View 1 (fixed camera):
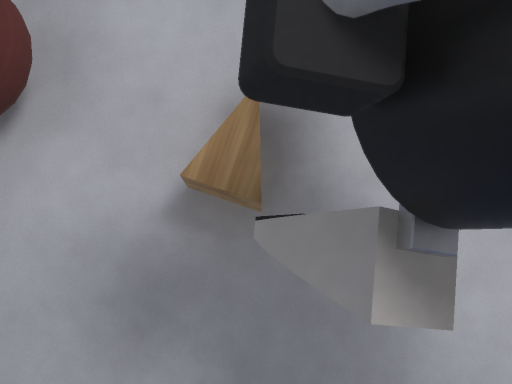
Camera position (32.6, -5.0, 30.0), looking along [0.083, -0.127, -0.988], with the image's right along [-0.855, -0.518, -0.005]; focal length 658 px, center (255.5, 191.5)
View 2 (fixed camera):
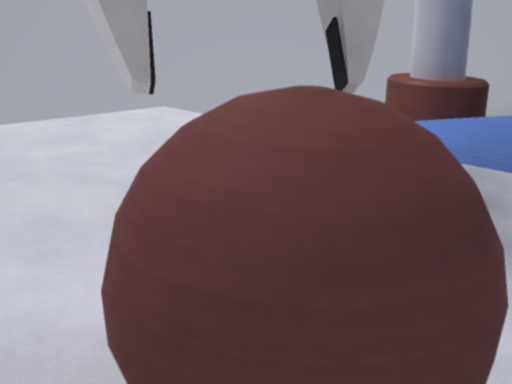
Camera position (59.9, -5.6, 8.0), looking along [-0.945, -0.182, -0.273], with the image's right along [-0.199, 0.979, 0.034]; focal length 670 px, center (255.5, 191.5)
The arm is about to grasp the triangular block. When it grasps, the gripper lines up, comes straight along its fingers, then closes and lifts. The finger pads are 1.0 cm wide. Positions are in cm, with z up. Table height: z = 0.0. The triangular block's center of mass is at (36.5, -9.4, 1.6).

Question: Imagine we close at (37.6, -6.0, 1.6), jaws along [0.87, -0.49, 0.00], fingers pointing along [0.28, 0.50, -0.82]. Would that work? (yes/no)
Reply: no
